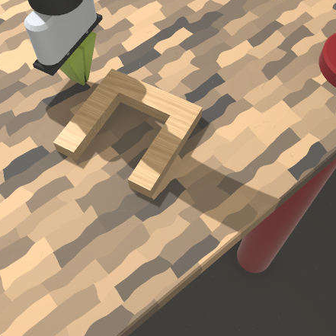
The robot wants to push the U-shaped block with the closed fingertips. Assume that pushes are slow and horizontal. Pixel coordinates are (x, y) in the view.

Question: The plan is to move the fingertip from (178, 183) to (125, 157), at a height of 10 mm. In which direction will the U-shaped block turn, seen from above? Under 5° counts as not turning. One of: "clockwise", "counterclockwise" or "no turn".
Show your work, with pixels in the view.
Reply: In the view, it goes mostly left.
The center of mass is at (134, 122).
The push's line passes below the center of mass.
Pushing left, below the center of mass, turns it clockwise.
Answer: clockwise
